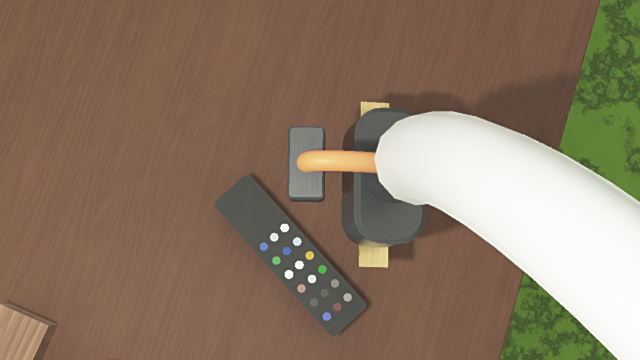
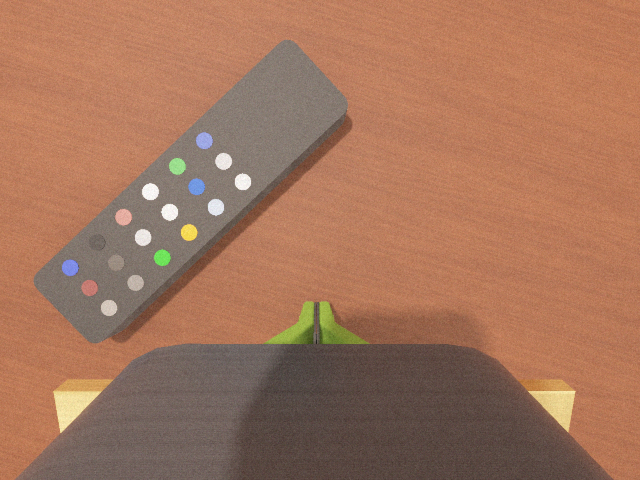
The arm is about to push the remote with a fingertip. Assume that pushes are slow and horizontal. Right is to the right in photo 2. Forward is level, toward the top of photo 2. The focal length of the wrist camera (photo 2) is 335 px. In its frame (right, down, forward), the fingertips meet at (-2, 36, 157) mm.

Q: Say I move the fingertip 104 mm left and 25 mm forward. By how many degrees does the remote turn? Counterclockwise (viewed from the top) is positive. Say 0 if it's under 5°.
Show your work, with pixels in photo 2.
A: The push goes from (316, 317) to (91, 265).
In photo 2, it goes mostly left.
The center of mass is at (196, 195).
The push's line passes below the center of mass.
Pushing left, below the center of mass, turns it clockwise.
Answer: -23
